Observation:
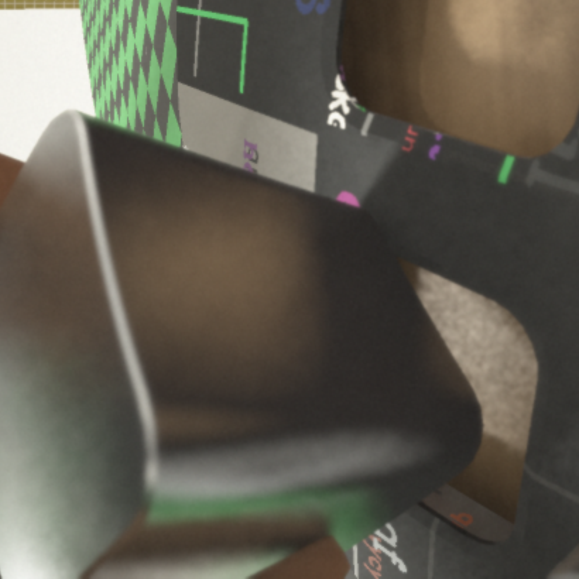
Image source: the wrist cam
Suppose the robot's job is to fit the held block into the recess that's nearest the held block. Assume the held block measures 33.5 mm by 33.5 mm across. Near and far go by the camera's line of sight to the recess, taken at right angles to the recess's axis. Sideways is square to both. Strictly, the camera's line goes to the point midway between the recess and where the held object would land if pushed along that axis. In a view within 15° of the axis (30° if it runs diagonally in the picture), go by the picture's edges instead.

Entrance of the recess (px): [405, 397]
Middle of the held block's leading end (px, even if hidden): [326, 388]
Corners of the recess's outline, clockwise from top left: [318, 221], [540, 327], [504, 566], [319, 439]
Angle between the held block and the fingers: 18 degrees
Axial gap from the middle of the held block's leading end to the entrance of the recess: 10.1 mm
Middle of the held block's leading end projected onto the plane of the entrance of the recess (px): [389, 360]
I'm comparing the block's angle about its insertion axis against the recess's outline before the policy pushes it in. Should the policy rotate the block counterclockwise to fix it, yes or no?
Yes.
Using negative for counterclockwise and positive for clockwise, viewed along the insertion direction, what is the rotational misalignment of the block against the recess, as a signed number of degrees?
+32°
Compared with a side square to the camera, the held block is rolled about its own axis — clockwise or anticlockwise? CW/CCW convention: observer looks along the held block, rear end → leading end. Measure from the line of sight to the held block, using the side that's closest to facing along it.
Anticlockwise
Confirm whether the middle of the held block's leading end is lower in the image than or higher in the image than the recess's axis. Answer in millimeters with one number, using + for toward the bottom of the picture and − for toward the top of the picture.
-4.9
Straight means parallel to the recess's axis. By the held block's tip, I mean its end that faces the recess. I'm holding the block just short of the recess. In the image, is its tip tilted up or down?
Down
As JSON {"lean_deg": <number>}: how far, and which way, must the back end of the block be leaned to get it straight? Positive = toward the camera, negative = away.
{"lean_deg": -18}
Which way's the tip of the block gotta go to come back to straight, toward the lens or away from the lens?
Toward
